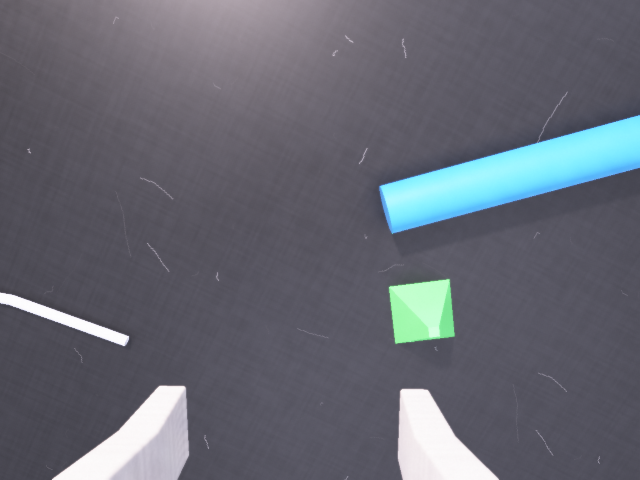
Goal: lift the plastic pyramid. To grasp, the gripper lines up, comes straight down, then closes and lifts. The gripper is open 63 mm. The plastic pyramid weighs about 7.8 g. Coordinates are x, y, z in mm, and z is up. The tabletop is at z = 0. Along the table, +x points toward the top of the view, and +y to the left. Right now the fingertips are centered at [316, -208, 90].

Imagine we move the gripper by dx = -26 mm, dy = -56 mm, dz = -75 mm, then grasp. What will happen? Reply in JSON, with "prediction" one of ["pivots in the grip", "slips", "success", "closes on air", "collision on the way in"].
{"prediction": "closes on air"}
